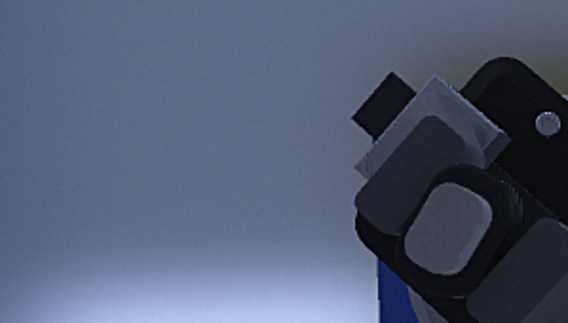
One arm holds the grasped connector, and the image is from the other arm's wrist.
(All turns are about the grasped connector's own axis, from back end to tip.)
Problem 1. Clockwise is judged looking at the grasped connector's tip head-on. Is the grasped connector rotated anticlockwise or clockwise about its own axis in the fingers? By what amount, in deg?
11° anticlockwise
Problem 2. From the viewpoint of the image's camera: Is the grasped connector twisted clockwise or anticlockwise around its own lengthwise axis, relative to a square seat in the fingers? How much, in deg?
11° anticlockwise
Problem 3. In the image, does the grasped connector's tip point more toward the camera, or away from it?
Toward
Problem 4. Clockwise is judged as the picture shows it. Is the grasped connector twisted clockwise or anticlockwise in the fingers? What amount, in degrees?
11° anticlockwise
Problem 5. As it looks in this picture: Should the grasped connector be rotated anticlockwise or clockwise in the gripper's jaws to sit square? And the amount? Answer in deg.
11° clockwise
